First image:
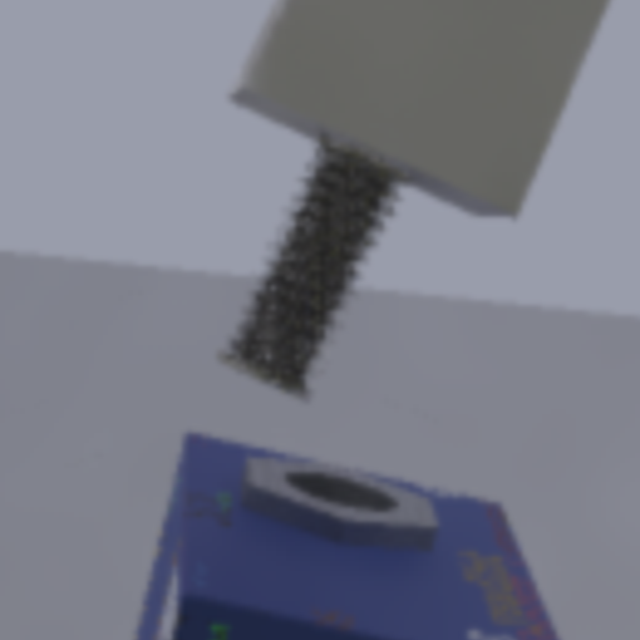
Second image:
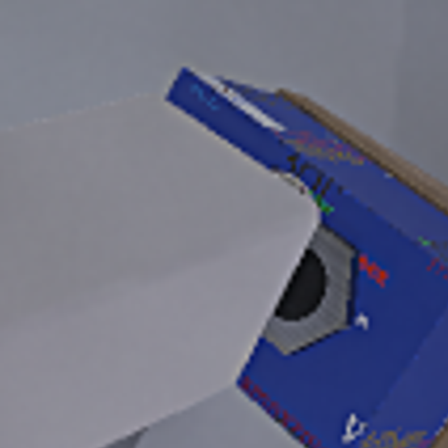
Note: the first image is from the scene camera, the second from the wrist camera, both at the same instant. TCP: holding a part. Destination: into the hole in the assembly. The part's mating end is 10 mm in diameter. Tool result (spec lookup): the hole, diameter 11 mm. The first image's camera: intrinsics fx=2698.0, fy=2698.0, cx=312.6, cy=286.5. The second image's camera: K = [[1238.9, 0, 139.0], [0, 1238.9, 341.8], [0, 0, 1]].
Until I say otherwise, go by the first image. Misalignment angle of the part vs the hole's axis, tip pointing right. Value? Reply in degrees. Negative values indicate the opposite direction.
-11
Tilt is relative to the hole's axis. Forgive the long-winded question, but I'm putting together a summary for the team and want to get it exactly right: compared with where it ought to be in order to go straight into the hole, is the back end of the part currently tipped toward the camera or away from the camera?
Away
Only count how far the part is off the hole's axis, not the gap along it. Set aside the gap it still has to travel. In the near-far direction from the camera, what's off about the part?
It's too near the camera.
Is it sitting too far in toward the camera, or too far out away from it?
Too far in toward the camera
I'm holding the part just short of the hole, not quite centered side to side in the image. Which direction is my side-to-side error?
Leftward.
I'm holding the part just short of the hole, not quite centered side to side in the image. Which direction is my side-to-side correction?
Rightward.
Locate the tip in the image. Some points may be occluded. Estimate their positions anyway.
(261, 380)
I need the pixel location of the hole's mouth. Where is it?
(341, 491)
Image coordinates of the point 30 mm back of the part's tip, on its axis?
(400, 82)
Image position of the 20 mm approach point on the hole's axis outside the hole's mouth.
(393, 285)
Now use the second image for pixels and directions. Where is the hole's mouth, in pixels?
(292, 281)
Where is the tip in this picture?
(282, 207)
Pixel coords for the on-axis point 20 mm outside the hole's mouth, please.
(212, 277)
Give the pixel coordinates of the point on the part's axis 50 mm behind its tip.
(40, 295)
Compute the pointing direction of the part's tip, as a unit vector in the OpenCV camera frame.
[0.58, -0.26, 0.77]
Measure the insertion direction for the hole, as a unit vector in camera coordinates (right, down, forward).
[0.60, -0.01, 0.80]
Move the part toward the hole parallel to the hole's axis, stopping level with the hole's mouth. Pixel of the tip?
(315, 212)
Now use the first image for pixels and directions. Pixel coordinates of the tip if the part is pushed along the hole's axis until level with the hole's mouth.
(238, 474)
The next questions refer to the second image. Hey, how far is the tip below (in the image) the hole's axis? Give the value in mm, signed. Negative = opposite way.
-10
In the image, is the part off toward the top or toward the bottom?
Top
